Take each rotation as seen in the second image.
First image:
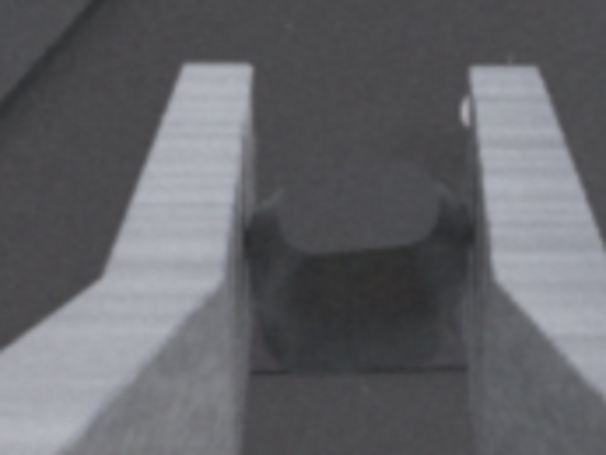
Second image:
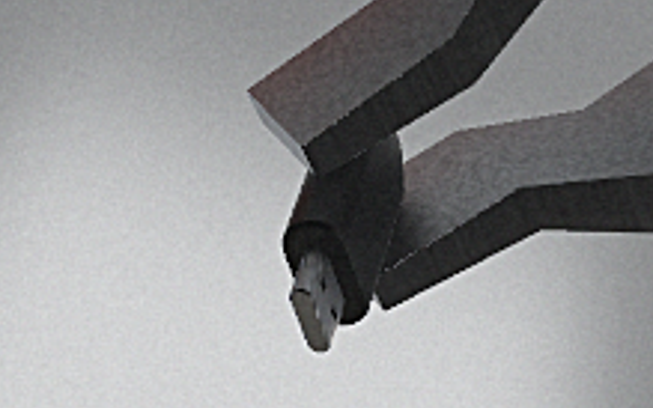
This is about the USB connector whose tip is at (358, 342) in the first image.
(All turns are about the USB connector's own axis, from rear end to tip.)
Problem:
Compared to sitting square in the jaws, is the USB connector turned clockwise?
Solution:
Yes
